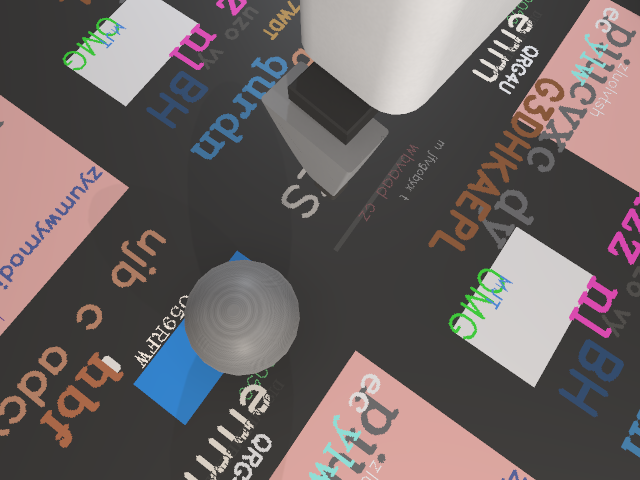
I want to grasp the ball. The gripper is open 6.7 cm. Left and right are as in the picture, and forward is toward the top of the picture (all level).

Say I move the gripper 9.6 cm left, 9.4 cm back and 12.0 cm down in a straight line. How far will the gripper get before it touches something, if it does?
About 16.4 cm
